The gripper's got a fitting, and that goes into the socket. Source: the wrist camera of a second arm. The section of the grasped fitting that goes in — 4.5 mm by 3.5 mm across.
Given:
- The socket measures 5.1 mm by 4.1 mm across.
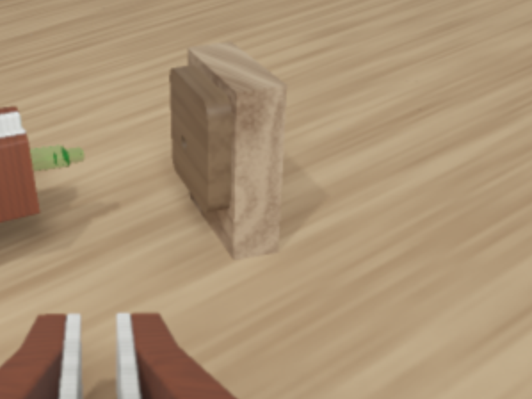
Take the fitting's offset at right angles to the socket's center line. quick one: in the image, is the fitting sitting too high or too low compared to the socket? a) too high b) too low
a
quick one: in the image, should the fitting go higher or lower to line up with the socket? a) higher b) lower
b
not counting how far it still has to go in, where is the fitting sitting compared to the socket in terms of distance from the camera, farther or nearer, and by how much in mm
farther, 3.4 mm
